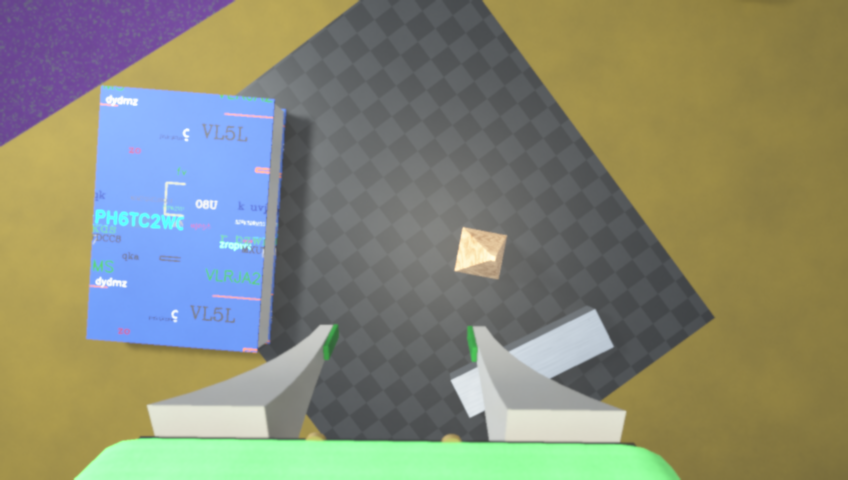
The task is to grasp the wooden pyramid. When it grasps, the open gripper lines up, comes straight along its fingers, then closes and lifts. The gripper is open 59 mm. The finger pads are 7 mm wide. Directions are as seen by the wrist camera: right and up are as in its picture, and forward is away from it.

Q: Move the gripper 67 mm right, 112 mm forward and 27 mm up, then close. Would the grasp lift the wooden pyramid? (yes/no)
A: yes

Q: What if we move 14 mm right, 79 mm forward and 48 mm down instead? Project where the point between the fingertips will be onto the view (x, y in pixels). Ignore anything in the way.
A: (430, 370)

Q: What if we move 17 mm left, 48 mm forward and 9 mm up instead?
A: (379, 294)
